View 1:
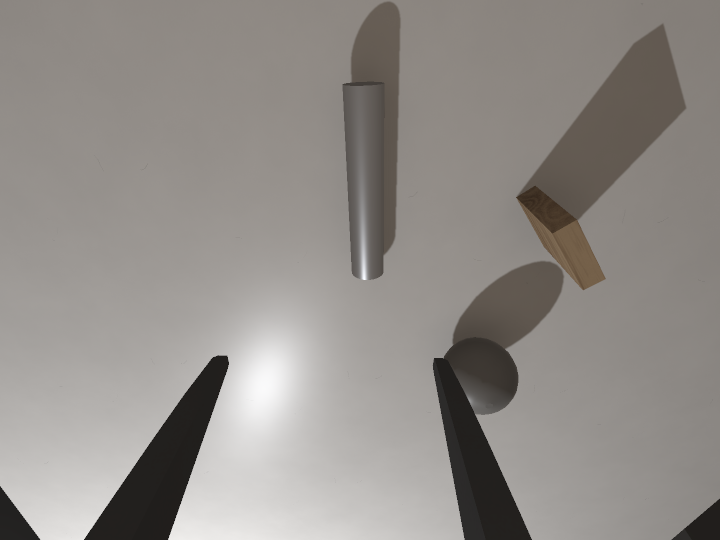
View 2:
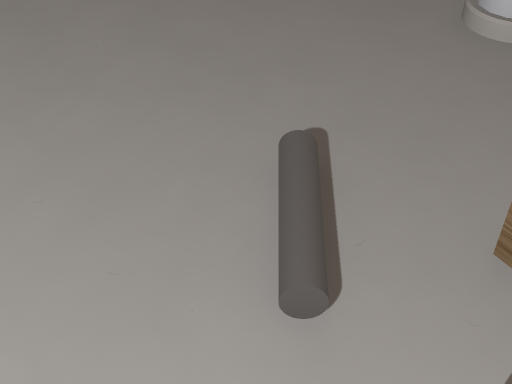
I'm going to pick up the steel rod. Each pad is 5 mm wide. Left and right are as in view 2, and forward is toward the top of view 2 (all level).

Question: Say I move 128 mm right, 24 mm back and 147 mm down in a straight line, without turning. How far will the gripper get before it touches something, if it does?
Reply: About 172 mm
